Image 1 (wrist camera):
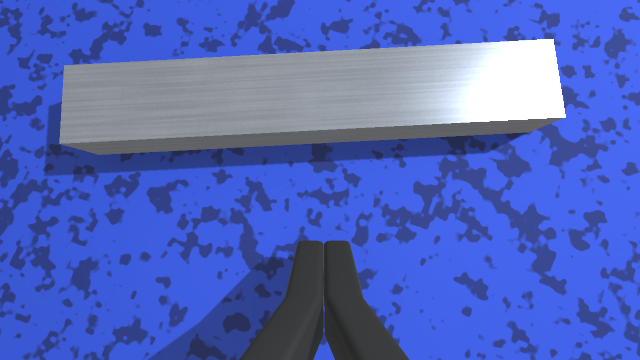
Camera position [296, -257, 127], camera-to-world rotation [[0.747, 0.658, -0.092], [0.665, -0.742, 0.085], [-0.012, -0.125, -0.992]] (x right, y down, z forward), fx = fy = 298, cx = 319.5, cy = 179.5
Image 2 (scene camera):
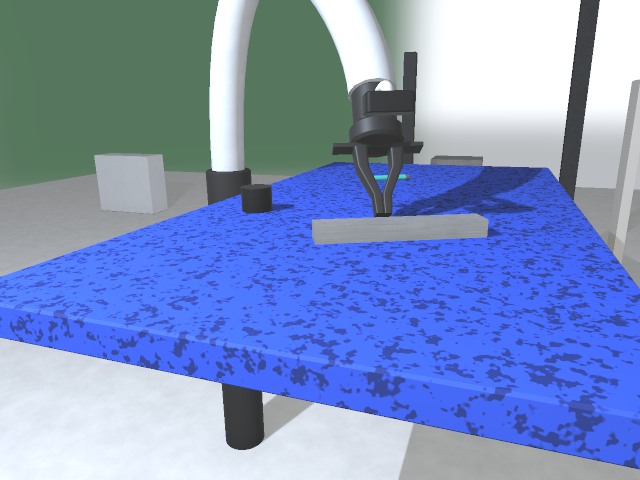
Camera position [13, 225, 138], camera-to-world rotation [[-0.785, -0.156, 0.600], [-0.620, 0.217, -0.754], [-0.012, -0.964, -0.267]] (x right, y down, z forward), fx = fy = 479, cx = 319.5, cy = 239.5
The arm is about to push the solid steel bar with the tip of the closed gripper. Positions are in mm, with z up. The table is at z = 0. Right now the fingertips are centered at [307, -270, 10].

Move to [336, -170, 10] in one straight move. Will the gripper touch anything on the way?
Yes.
